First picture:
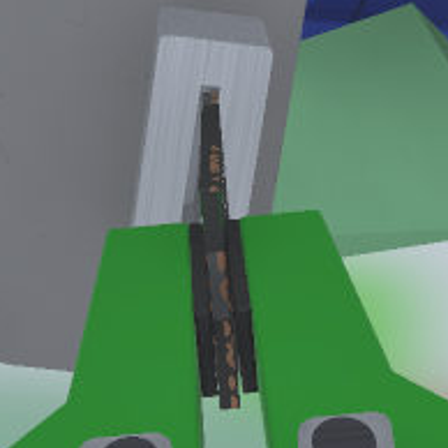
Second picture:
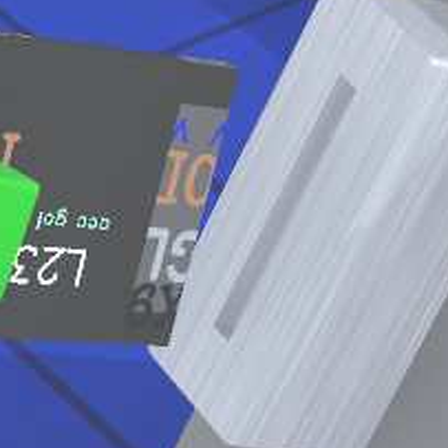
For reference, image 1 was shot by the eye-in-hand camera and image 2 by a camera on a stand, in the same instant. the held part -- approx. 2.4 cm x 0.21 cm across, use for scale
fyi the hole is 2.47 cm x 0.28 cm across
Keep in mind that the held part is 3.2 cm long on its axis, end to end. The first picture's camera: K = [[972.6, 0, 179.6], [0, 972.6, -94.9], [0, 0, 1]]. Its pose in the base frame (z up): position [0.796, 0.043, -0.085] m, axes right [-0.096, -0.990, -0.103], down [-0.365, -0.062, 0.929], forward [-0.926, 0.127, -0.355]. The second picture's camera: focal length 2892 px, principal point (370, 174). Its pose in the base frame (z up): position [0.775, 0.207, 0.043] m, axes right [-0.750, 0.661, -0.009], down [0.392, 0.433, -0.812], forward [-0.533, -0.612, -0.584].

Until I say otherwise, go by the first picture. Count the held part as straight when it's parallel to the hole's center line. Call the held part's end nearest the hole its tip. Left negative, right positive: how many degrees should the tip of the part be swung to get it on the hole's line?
-2.7°
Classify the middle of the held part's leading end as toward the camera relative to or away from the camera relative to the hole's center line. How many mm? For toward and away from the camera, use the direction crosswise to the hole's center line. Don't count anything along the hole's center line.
toward, 1.5 mm
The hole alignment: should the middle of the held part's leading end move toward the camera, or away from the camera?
away
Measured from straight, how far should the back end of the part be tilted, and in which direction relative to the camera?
4.4°, away from the camera
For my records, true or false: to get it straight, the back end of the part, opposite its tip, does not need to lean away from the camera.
False
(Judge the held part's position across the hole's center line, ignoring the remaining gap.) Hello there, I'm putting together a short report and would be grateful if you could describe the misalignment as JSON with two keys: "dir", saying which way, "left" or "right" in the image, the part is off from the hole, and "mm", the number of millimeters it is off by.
{"dir": "right", "mm": 2.5}
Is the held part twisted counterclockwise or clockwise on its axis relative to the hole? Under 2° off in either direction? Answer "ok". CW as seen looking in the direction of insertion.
counterclockwise
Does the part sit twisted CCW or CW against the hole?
It sits twisted 13.2° CCW.
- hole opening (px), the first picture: (198, 167)
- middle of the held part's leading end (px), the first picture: (217, 177)
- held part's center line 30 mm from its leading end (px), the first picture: (219, 291)
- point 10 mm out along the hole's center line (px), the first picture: (201, 201)
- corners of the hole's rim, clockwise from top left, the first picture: (201, 84), (220, 87), (196, 247), (177, 245)
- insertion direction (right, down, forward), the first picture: [-0.02, -0.19, 0.98]
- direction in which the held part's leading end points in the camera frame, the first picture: [0.03, -0.12, 0.99]
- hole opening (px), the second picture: (283, 209)
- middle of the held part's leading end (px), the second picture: (197, 205)
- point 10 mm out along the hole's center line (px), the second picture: (190, 190)
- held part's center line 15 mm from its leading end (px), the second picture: (51, 191)
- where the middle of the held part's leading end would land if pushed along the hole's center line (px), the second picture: (260, 217)
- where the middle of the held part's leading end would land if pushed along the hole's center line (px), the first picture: (215, 155)
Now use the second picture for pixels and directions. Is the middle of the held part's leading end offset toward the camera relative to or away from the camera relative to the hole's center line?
away
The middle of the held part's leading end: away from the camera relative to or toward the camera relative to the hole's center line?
away
